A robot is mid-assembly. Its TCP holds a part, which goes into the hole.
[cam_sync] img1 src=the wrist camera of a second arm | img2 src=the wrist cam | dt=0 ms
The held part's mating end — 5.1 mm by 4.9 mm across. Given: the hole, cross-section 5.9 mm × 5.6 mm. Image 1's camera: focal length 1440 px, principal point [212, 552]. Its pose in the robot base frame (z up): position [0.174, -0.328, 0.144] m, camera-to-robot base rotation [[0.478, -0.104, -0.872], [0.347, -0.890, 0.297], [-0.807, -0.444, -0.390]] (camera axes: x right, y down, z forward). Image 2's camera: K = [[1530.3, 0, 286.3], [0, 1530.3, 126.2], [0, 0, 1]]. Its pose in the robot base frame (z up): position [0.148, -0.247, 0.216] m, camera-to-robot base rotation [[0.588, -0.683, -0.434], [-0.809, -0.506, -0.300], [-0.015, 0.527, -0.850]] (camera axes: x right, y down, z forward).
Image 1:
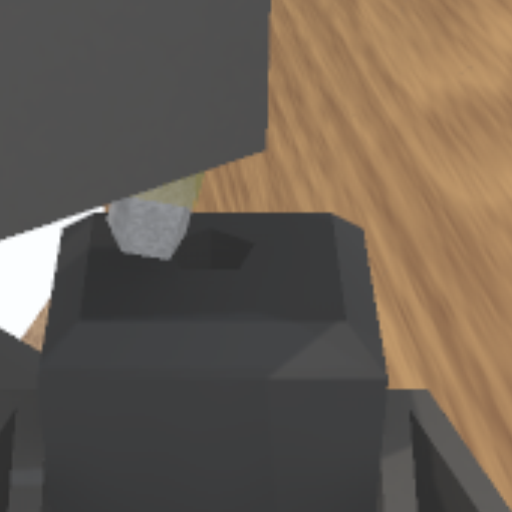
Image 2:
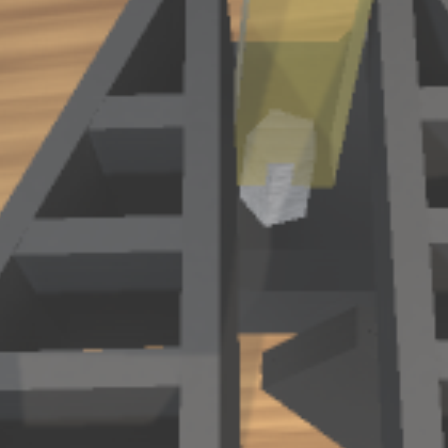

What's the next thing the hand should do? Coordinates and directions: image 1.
Tilt the part's tail end 13° to the left and 7° away from the viewer, pivoting on its tip. Move the part 0.4 cm to the right. Then slide it straight in.
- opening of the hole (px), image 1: [210, 250]
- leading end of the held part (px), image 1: [145, 236]
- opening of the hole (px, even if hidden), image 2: [278, 152]
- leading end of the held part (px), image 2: [274, 199]
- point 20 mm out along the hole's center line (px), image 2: [270, 42]
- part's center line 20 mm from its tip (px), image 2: [300, 35]
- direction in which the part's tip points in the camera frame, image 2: [-0.09, 0.57, 0.82]
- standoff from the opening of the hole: 0.1 cm
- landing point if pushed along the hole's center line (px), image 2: [275, 203]
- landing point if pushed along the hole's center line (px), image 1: [145, 249]
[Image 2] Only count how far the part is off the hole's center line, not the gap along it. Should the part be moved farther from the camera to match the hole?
Yes
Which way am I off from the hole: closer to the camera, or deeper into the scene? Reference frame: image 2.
Closer to the camera.
